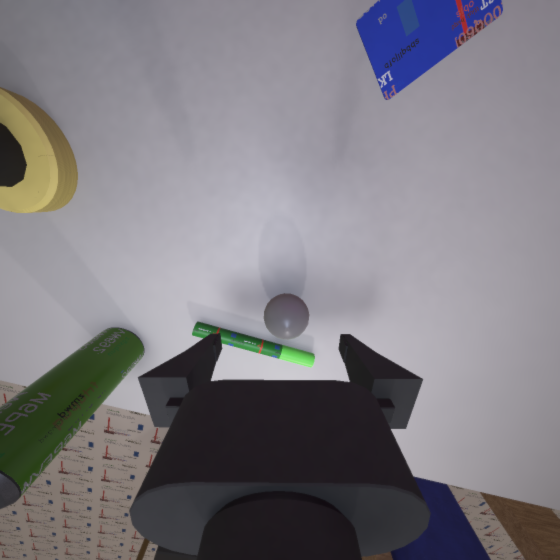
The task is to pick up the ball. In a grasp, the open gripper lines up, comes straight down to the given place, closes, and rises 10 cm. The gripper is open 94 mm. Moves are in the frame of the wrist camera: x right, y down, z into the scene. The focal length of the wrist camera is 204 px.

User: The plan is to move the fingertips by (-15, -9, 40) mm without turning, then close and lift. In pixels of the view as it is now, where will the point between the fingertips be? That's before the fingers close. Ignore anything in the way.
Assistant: (265, 319)

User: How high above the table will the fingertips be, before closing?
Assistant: 25 mm

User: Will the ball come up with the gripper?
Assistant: Yes.

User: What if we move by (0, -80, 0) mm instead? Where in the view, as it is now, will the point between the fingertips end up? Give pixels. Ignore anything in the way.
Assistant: (280, 241)

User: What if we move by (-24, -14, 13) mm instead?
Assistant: (252, 320)

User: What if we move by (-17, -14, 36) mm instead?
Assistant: (262, 315)

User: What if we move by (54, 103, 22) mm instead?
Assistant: (339, 446)

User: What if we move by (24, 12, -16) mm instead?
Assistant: (314, 363)

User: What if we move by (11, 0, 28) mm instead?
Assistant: (292, 332)

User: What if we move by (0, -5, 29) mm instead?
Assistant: (280, 326)

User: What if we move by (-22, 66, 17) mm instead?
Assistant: (255, 410)
